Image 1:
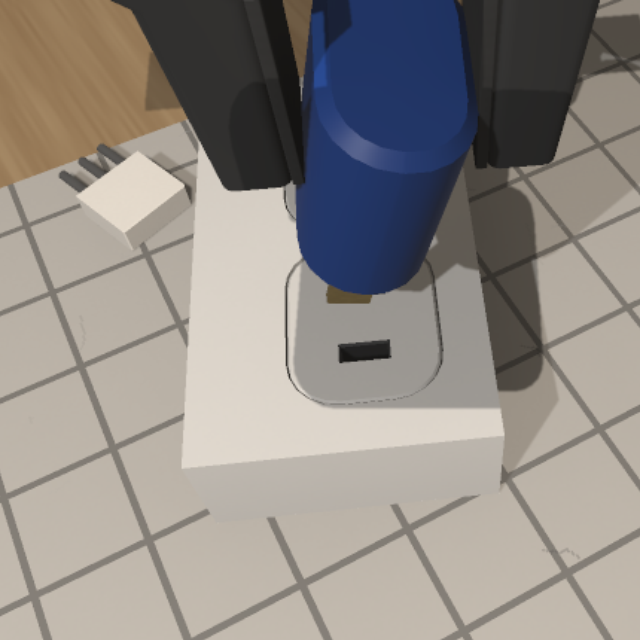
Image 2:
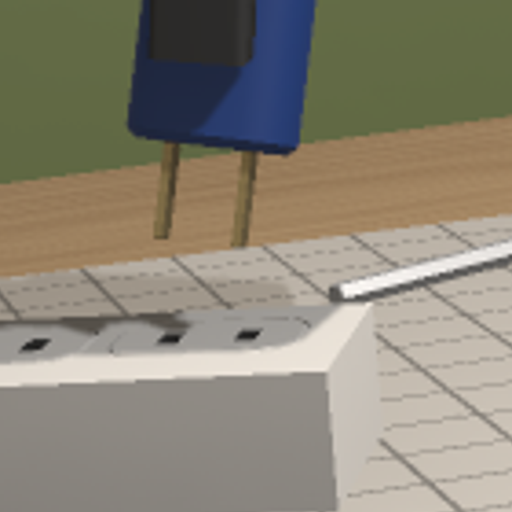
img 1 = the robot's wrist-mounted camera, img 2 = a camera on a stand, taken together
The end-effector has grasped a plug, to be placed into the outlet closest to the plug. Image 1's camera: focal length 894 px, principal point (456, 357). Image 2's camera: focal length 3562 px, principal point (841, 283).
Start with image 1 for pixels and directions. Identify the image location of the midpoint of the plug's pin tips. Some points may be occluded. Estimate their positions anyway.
(345, 261)

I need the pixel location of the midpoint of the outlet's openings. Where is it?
(362, 318)

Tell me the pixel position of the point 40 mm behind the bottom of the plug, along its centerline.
(388, 88)

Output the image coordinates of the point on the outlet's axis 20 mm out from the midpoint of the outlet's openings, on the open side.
(349, 242)

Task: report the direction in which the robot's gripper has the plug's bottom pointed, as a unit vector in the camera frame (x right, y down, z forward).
[-0.23, 0.38, 0.90]

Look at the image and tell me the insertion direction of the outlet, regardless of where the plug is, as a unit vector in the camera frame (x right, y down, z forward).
[0.00, 0.52, 0.85]

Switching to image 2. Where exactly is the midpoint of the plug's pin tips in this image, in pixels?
(199, 243)

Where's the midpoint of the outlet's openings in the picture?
(209, 336)

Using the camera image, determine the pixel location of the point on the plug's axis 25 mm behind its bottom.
(218, 89)

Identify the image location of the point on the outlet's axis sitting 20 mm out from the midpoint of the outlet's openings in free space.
(197, 215)

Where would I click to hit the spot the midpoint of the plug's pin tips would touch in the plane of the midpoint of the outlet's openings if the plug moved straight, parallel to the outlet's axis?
(208, 338)

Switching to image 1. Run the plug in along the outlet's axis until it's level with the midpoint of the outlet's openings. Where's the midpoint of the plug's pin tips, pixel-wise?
(356, 319)

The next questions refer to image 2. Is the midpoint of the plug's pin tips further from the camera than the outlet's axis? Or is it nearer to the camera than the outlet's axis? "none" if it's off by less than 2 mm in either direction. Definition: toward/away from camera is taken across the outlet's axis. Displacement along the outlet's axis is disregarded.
none

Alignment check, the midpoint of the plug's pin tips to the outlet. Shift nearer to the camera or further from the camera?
further

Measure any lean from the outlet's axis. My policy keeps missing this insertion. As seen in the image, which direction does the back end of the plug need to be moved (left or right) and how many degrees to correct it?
Left, 12 degrees

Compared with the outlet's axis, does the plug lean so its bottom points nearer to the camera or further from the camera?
nearer

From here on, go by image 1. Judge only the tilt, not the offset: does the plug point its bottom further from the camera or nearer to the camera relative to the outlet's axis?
further

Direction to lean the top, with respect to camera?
Away from the camera.
